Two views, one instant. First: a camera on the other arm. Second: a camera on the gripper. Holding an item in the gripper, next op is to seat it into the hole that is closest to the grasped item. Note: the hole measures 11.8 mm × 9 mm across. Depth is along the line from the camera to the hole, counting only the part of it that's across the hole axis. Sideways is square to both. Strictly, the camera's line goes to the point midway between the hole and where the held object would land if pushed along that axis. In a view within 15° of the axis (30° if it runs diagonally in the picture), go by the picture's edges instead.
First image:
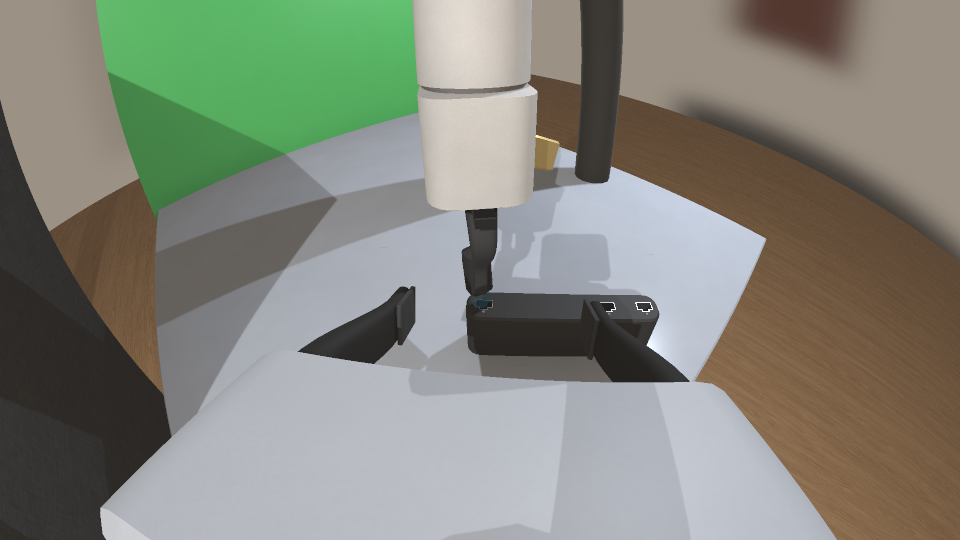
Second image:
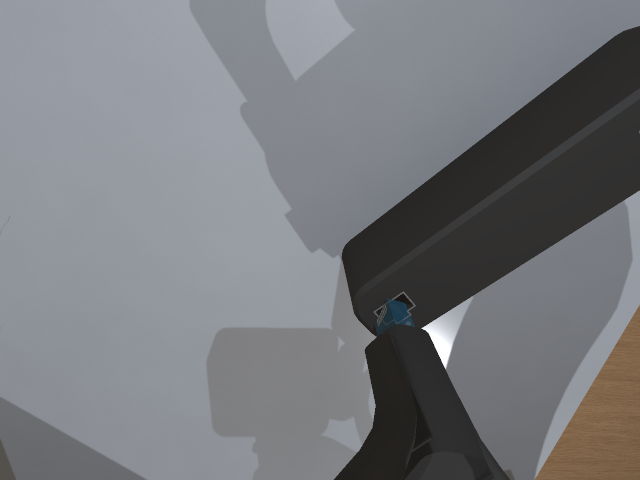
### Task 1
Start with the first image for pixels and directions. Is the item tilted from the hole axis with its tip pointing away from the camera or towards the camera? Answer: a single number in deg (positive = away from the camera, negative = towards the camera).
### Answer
+1
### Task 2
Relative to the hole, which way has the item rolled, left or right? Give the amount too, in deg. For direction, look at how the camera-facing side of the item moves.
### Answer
right, 33°
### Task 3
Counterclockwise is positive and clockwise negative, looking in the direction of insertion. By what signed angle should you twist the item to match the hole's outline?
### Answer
-33°
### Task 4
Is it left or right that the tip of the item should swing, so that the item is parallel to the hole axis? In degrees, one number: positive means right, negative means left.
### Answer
-4
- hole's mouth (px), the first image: (484, 303)
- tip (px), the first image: (481, 302)
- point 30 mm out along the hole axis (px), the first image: (483, 271)
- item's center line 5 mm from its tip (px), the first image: (480, 297)
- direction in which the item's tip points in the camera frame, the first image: [0.06, 0.76, 0.64]
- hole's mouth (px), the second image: (394, 308)
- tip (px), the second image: (389, 313)
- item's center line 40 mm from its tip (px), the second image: (428, 434)
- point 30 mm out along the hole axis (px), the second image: (426, 381)
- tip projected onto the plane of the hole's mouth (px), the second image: (388, 312)
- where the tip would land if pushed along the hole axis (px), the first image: (481, 303)
